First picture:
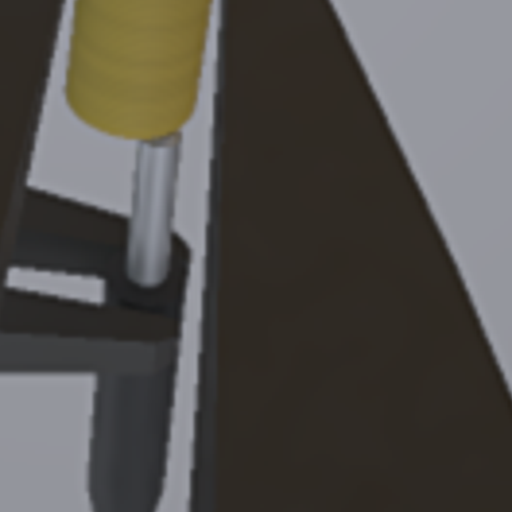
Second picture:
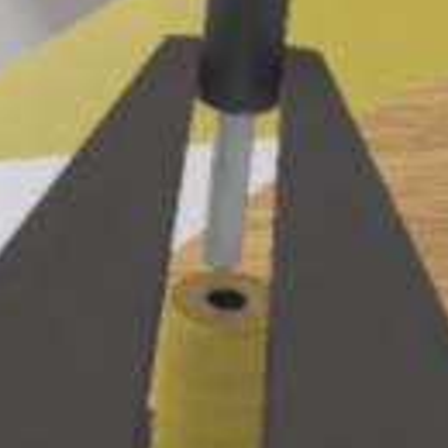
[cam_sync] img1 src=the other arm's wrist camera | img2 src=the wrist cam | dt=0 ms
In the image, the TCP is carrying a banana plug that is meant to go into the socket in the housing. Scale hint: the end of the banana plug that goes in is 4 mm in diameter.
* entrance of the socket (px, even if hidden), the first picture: (130, 98)
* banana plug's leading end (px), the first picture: (160, 128)
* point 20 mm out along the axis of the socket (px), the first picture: (108, 259)
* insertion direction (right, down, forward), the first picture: [0.10, -0.86, -0.50]
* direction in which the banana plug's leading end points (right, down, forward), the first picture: [0.07, -0.86, -0.50]
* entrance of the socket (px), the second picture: (227, 299)
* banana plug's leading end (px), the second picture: (220, 264)
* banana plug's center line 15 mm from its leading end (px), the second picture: (234, 127)
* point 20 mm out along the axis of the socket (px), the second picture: (247, 117)
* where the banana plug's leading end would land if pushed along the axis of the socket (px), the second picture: (218, 281)
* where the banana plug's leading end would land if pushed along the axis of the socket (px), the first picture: (163, 111)
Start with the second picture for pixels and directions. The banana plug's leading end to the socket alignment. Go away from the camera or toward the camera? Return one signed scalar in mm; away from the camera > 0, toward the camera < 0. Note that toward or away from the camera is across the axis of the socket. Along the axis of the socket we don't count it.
-3
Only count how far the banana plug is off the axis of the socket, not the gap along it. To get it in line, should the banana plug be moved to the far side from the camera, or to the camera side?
To the camera side, 3 mm.
